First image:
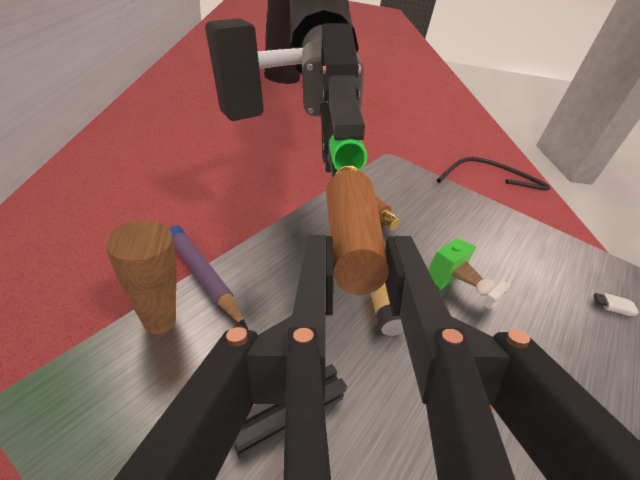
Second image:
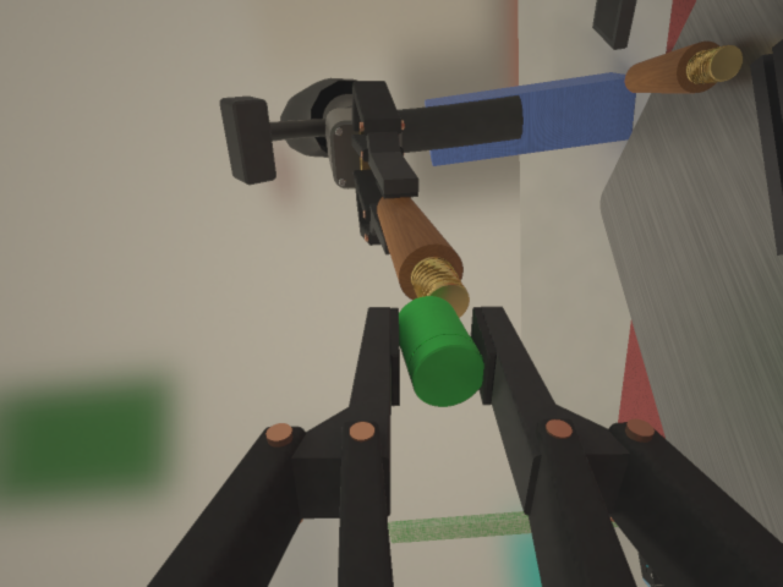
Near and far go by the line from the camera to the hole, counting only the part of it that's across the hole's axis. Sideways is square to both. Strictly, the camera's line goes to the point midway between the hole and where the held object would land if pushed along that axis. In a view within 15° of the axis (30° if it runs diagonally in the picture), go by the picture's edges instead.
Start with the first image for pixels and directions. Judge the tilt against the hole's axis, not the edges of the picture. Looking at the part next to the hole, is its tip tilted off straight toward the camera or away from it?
Its tip is tilted off away from the camera.
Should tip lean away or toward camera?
toward
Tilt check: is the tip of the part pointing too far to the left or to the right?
right
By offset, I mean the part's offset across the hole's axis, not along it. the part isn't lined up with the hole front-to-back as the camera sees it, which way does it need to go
forward, toward the camera
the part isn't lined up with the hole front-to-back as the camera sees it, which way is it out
back, away from the camera
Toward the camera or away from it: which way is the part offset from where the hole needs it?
Away
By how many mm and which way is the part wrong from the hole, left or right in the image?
4.4 mm left
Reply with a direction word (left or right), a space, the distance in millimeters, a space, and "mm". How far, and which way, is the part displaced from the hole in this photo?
left 4.4 mm
